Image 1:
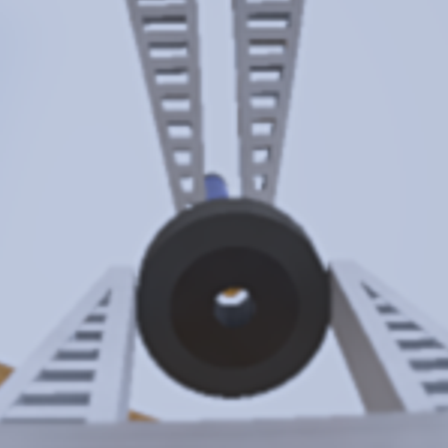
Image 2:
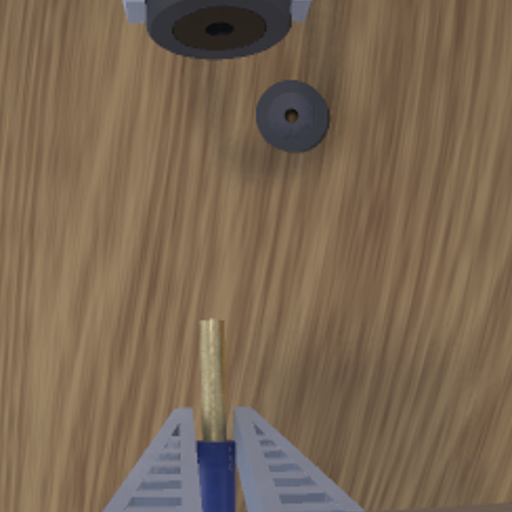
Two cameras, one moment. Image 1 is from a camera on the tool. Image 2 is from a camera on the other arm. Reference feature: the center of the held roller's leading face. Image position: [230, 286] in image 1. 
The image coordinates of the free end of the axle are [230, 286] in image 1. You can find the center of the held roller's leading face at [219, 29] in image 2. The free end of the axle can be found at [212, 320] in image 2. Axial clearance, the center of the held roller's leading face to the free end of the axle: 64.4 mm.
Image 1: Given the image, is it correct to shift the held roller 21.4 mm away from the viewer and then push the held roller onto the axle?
Yes. It's already straight, so go ahead.
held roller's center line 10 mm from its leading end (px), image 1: [233, 305]
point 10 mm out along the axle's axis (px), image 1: [233, 299]
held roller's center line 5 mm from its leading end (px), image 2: [218, 11]
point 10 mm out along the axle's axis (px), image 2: [210, 278]
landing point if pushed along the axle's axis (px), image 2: [234, 311]
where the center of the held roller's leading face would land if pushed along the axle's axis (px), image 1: [214, 202]
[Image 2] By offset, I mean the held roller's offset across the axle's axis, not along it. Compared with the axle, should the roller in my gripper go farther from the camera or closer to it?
It should go farther from the camera.
